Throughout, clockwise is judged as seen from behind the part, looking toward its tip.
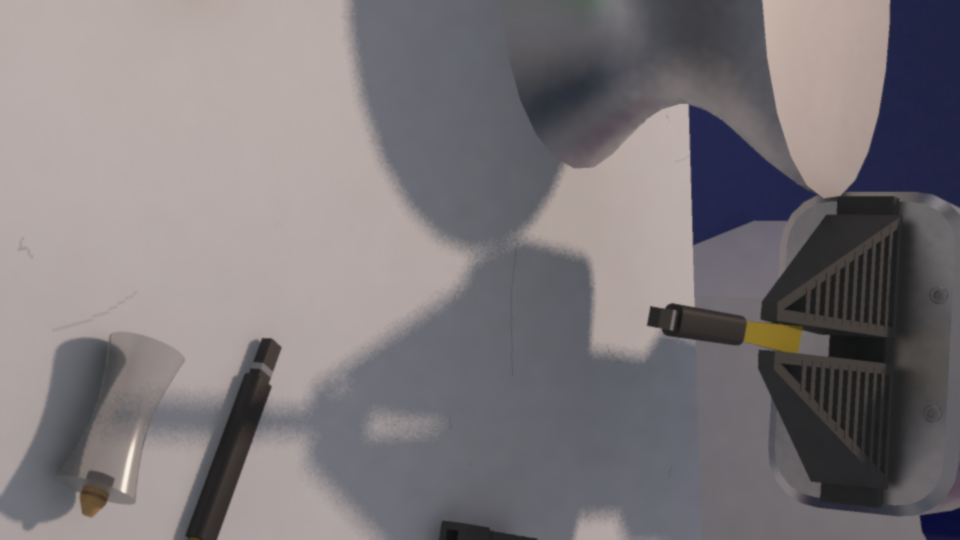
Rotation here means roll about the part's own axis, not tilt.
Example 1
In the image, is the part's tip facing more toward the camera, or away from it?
toward
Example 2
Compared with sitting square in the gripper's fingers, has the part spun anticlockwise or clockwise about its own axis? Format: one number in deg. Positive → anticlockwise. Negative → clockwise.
+7.2
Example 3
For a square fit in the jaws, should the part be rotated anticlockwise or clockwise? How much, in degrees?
7.2° clockwise
